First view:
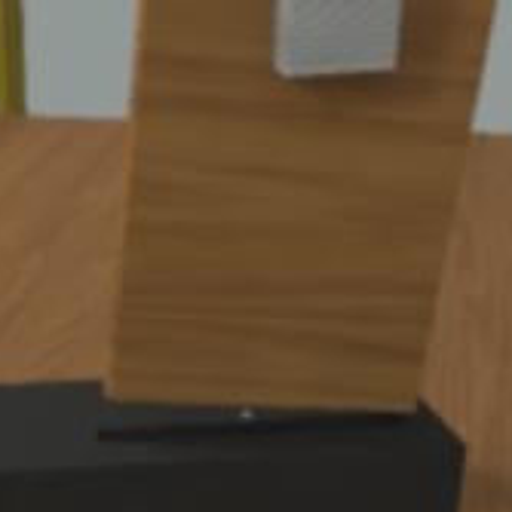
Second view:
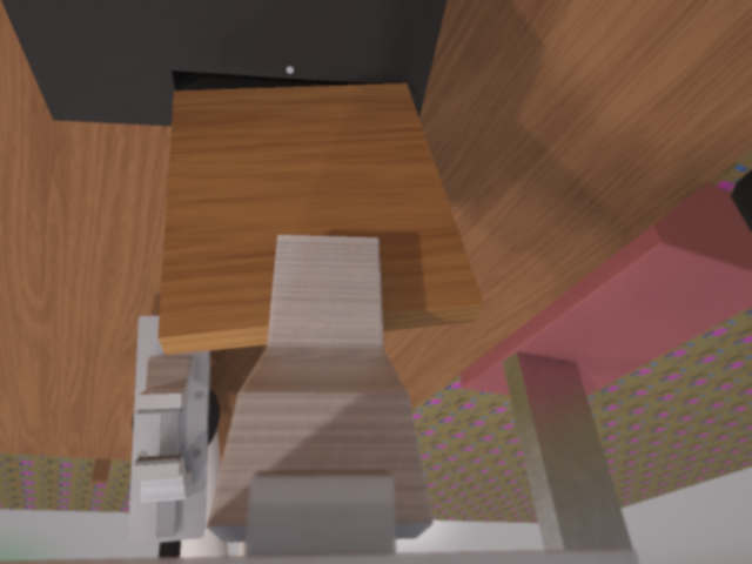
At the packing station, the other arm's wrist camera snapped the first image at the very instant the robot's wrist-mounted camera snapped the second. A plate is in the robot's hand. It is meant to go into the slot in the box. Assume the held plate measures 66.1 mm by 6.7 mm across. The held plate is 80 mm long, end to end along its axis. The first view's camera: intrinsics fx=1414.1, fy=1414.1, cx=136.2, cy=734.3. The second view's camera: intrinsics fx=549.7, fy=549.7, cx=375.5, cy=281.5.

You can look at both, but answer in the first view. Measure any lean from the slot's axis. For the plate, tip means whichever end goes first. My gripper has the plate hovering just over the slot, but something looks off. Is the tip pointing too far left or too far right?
Too far left.

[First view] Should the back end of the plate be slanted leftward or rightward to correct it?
It should be slanted leftward.

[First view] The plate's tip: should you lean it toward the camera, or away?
away

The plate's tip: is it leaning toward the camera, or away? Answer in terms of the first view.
toward

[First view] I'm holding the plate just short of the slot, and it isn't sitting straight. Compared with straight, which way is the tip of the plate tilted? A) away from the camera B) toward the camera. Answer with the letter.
B

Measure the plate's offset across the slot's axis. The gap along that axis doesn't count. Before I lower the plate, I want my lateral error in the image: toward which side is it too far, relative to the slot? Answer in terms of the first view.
The right.

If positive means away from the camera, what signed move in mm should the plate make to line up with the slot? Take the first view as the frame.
-1 mm

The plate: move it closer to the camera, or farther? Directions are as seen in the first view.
Closer
